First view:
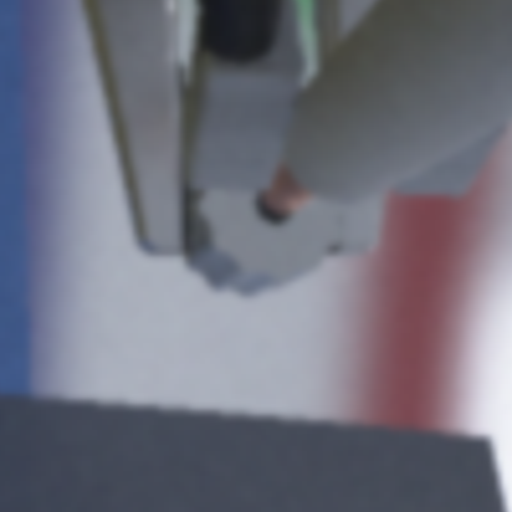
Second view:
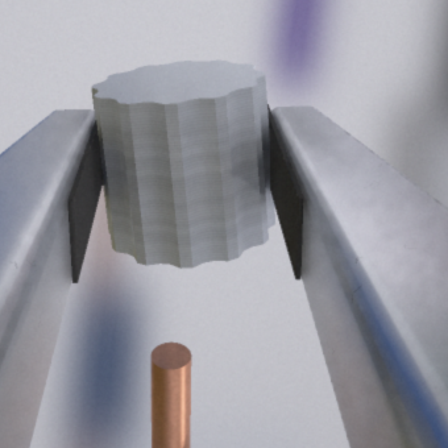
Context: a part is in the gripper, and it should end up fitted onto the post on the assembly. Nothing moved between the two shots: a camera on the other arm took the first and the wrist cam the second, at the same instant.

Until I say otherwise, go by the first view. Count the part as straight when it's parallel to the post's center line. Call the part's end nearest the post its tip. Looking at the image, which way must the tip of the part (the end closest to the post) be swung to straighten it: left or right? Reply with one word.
left
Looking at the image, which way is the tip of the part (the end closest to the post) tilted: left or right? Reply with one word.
right
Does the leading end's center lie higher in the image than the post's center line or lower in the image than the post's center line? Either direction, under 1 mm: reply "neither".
Higher
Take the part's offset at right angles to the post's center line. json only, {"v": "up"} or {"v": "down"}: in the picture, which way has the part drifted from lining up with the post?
{"v": "up"}
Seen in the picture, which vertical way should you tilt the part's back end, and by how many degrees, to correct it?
Up, 4°
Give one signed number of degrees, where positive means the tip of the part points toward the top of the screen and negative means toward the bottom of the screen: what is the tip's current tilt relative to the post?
4
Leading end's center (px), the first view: (274, 203)
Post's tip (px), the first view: (284, 190)
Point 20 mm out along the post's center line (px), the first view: (260, 210)
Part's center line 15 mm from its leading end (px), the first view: (251, 221)
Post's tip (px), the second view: (171, 355)
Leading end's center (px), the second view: (191, 226)
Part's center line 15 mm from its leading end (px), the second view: (182, 128)
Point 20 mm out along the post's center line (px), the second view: (171, 240)
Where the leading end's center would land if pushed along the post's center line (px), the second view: (190, 362)
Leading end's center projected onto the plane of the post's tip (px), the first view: (304, 180)
